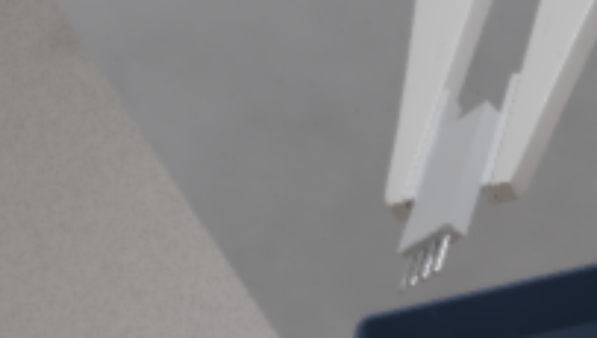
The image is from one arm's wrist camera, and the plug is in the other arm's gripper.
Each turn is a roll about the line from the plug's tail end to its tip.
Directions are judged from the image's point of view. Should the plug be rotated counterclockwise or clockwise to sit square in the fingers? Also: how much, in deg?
Clockwise, 22°
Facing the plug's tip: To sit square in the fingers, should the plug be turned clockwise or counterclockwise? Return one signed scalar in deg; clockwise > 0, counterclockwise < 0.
22
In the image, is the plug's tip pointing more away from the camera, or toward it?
Toward
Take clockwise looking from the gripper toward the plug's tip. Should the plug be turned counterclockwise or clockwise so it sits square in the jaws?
Counterclockwise
